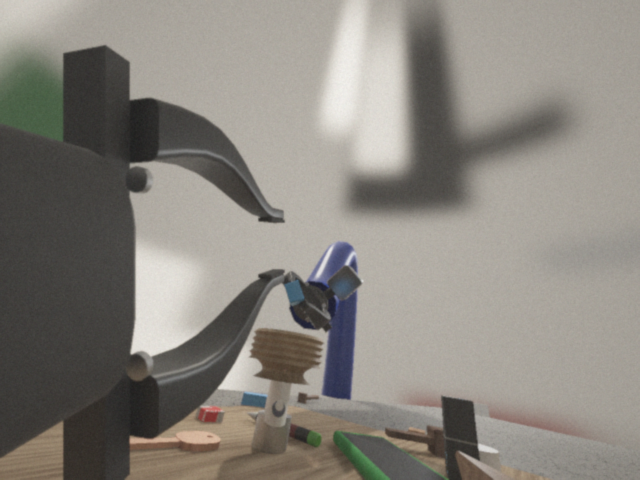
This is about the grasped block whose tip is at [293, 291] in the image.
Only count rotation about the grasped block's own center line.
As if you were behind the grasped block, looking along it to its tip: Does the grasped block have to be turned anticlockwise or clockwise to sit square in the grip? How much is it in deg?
19° clockwise
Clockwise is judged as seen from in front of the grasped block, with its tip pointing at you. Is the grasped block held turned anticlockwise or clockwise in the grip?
clockwise
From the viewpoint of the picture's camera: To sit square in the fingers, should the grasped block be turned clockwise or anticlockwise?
anticlockwise
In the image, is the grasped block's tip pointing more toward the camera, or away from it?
toward
